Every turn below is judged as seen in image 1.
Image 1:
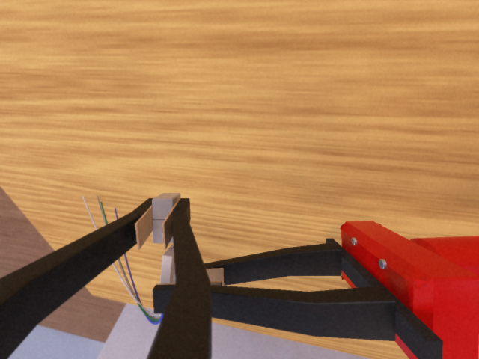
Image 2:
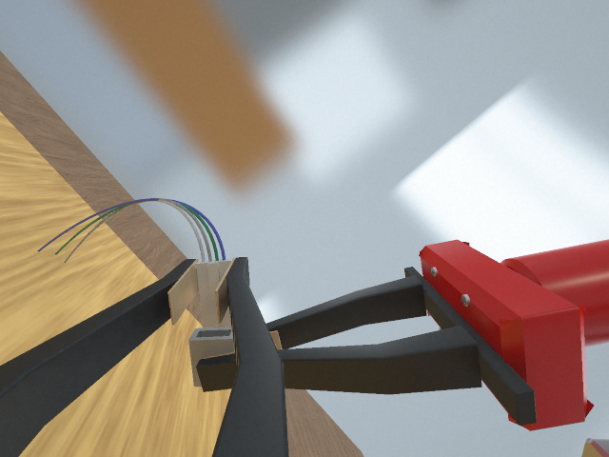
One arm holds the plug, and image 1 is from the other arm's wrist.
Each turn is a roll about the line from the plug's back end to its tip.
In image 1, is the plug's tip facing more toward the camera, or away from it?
Toward

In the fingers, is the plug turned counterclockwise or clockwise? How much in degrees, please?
Clockwise, 5°
